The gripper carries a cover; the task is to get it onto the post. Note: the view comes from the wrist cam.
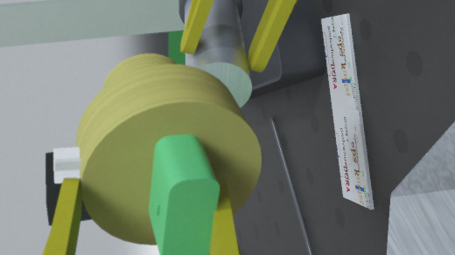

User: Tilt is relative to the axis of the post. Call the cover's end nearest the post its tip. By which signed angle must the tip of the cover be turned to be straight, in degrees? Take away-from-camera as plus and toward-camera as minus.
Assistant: -4°
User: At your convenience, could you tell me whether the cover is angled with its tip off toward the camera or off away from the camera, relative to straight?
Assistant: Away
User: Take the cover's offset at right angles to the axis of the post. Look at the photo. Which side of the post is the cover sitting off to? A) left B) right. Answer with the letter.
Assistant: A
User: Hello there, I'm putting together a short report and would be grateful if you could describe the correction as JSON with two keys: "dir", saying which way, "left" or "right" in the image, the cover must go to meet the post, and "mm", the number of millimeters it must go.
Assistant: {"dir": "right", "mm": 21.3}
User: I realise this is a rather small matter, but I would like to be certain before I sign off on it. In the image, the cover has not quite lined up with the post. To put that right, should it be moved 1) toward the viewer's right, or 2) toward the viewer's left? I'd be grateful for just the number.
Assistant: 1
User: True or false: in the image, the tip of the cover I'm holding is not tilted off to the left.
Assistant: False
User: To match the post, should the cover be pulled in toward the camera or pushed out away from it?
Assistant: Pushed out
